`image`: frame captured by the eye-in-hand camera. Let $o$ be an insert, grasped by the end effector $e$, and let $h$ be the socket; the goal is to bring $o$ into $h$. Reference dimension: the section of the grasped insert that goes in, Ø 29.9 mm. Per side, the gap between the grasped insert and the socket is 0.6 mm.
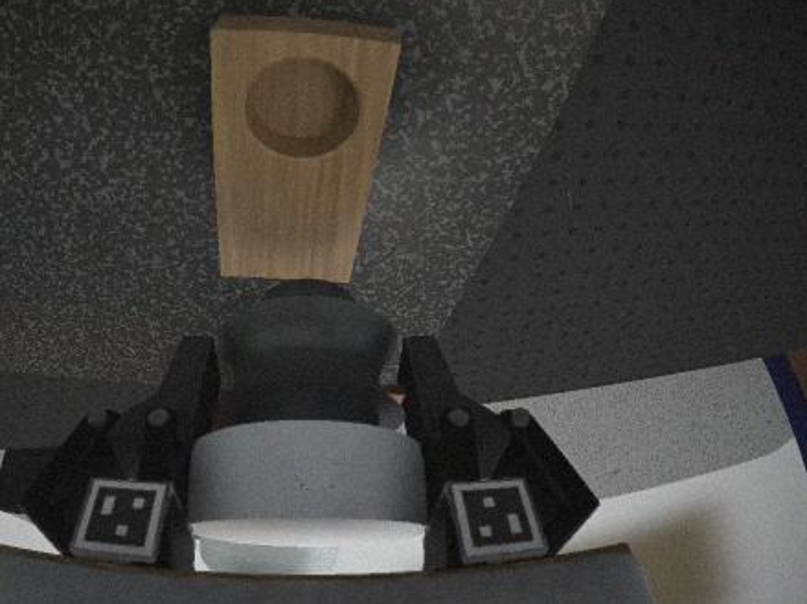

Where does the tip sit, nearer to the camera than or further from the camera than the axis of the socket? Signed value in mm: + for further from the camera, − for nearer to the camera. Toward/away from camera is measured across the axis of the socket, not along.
48
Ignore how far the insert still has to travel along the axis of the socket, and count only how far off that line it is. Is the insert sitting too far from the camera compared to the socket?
Yes
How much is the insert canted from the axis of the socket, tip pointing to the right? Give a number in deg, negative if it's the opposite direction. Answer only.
0.2
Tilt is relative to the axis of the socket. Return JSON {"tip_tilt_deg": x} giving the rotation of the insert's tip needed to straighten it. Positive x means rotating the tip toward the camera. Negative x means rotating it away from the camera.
{"tip_tilt_deg": -5.8}
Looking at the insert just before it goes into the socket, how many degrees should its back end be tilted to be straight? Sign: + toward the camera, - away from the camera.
+5.8°
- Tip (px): (307, 308)
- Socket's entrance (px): (302, 112)
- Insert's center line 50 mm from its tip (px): (306, 475)
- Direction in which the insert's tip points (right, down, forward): [0.00, -0.89, 0.46]
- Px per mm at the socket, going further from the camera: 3.2
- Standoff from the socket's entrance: 29 mm
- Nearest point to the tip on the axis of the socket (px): (300, 167)
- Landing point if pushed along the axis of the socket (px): (307, 242)
